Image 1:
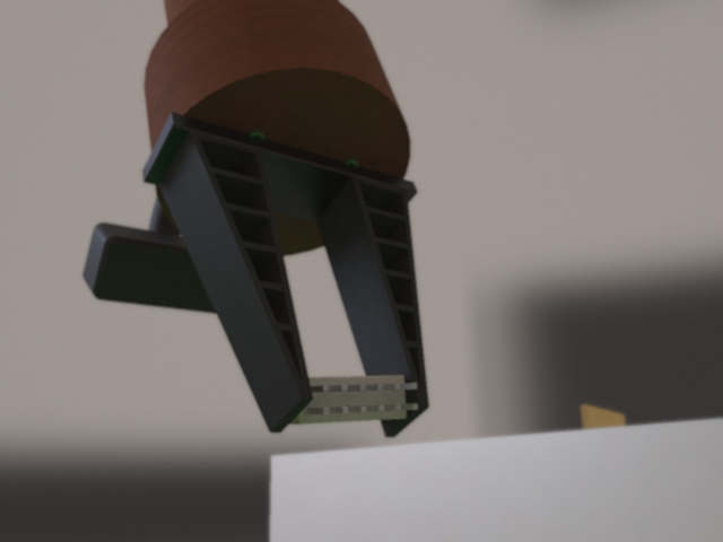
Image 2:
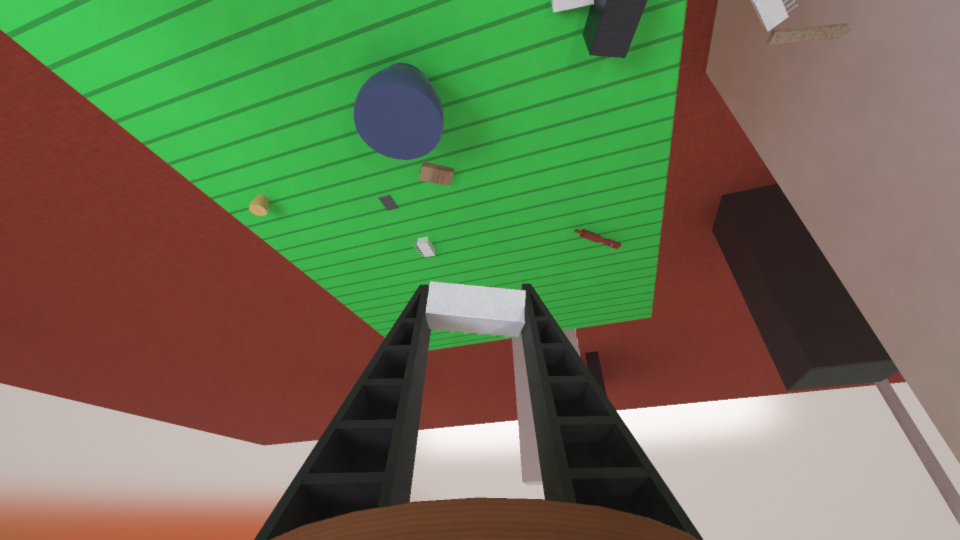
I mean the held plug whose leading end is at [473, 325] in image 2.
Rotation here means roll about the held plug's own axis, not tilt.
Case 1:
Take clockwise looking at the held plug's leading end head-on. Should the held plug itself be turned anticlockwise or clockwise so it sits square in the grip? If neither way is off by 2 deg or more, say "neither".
clockwise
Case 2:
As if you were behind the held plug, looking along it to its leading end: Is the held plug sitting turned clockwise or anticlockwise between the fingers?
clockwise
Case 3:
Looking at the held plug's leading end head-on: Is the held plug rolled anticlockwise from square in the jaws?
yes
